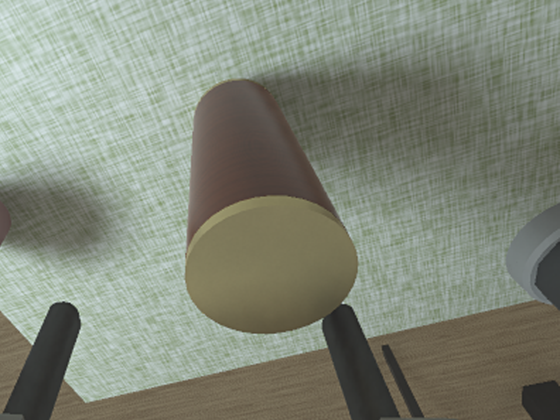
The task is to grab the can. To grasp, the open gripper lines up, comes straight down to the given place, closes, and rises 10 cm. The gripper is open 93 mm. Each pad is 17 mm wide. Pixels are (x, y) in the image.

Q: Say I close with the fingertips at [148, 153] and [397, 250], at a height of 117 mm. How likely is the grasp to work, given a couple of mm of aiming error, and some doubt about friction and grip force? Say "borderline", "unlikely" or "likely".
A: borderline
